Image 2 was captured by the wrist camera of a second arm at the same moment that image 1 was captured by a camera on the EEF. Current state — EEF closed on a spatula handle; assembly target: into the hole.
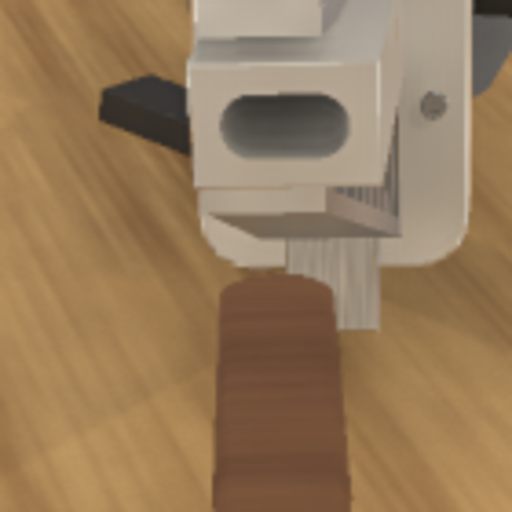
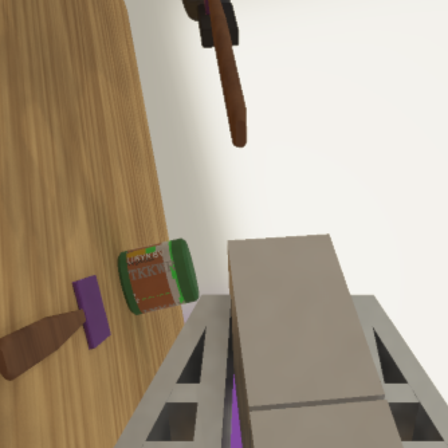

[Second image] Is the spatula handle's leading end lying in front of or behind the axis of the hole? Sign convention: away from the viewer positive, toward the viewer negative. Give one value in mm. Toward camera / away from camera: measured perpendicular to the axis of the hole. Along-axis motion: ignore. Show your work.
The second image: leading end at [240, 134], hole at [277, 296]
The first image: leading end at [276, 285], hole at [284, 126]
Let g be the gap along the axis, d the offset away from the second image's camera, and s the offset to the right in the second image
s ≈ -0.6 mm
In the second image it looks 38.6 mm out along the axis: 0.64 g - 0.77 d = 38.6
In the first image it looks 4.7 mm across the axis (right is positive): -0.98 d - 0.2 s = 4.7
Solving: g = 54.7 mm, d = -4.7 mm
Final answer: -4.7

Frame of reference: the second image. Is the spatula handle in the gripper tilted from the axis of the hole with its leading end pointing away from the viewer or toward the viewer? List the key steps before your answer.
Leading end at [240, 134]
50 mm back along its center line: [221, 39]
If it were straight, that would be at [225, 58]
The difference has a component of 20.2 px toward the viewer
At about 3.47 px/mm, that's 20.2 / 3.47 = 5.8 mm
Its tail end leans asin(5.8 / 50) = 7° that way, so its leading end points away from the viewer
Final answer: Away
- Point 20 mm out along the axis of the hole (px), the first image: [268, 174]
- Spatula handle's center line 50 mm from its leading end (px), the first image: [281, 494]
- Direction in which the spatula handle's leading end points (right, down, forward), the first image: [0.00, -0.53, 0.85]
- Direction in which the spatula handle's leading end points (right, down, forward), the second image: [0.14, 0.69, -0.71]
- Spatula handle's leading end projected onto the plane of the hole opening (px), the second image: [269, 276]
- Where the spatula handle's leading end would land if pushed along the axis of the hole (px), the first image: [319, 136]
